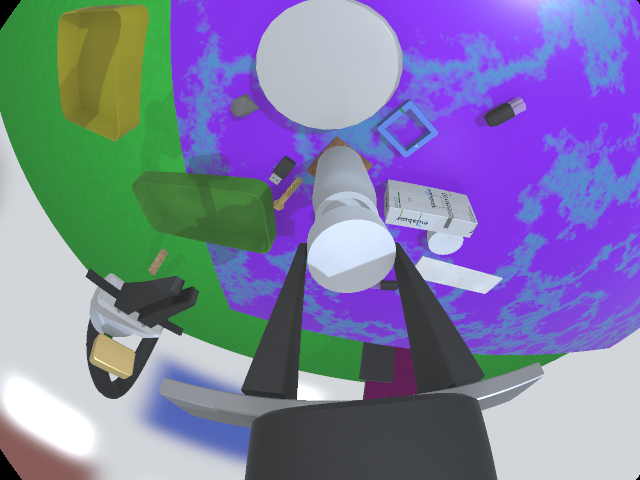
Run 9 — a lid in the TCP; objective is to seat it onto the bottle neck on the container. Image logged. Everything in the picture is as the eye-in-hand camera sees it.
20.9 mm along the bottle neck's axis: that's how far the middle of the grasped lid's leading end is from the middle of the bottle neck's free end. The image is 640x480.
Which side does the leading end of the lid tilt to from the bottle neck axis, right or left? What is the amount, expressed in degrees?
6 degrees left
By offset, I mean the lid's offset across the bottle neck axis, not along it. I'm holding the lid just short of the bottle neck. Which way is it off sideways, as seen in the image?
Left.
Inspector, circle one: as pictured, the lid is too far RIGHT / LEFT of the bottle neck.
Left
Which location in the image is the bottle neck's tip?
(347, 221)
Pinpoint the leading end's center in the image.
(347, 242)
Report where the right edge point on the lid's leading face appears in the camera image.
(387, 236)
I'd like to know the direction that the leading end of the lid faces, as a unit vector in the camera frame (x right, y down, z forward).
[-0.09, -0.52, 0.85]
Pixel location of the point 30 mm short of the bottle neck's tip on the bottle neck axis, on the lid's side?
(350, 251)
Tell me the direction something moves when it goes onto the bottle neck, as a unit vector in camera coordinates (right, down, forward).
[0.00, -0.57, 0.82]
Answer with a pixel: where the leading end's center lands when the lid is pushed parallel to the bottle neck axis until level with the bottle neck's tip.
(345, 223)
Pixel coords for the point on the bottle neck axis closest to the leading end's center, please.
(349, 241)
